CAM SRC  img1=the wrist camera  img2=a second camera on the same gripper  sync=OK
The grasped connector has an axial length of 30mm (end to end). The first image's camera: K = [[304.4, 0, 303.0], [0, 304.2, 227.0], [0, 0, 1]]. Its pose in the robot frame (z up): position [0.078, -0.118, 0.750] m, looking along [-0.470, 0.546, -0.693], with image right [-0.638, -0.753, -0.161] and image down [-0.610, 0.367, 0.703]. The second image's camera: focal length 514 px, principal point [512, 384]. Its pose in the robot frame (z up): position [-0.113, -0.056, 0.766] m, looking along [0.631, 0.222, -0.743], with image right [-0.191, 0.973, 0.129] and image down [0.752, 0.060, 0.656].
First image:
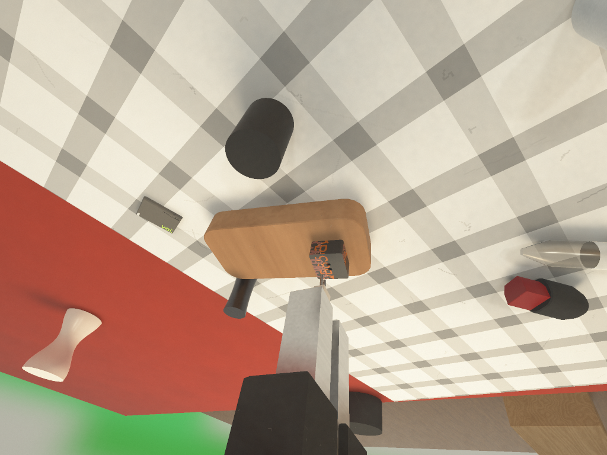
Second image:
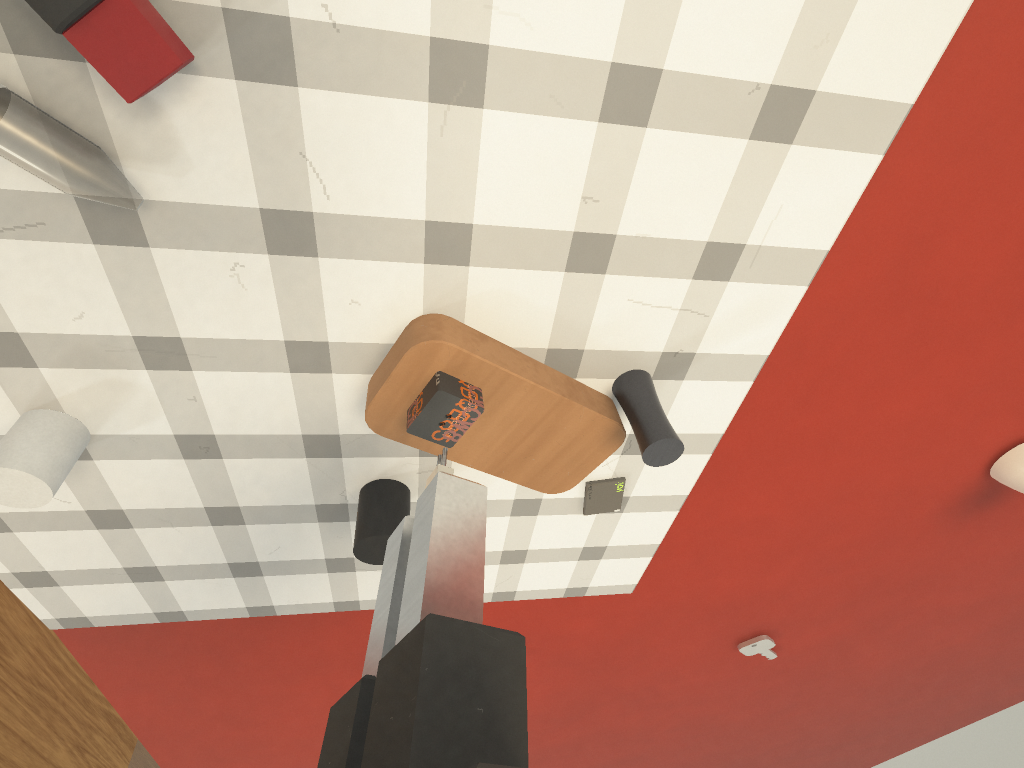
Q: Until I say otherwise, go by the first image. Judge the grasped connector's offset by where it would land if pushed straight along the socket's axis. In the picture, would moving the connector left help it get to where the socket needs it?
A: No

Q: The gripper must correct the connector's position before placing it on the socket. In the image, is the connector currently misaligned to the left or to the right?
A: To the left

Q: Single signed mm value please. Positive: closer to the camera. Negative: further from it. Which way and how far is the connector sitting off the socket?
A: 3.1

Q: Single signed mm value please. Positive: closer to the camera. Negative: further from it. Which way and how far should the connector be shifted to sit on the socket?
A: -3.1

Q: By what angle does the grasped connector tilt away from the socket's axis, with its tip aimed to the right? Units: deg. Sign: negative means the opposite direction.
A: -3

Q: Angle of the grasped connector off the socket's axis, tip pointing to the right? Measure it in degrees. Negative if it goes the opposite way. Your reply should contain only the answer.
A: -3

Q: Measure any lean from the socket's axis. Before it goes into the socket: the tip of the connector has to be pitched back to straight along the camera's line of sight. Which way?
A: Toward the lens

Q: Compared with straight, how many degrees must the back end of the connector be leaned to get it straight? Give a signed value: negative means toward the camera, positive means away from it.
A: +7°

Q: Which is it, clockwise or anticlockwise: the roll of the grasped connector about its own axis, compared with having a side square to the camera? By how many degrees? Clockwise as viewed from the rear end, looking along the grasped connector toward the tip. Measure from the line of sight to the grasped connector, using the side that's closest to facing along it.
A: Hard to tell from this view: probably between 1° anticlockwise and 38° anticlockwise. I'd look again from closer, or from another side.

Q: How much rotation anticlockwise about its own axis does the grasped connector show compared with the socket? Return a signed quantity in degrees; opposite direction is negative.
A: 7

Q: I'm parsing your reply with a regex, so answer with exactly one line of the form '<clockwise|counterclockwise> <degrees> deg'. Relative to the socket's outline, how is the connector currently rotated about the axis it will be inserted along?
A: counterclockwise 7 deg
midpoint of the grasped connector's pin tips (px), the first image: [323, 278]
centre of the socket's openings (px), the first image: [329, 267]
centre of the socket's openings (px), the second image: [445, 420]
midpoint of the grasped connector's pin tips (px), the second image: [442, 452]
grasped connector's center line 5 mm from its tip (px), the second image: [441, 466]
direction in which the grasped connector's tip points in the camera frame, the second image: [-0.01, -0.68, 0.73]
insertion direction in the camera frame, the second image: [-0.13, -0.66, 0.74]
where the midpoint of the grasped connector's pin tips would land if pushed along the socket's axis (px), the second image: [441, 429]
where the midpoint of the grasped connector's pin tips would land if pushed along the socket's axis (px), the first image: [325, 262]
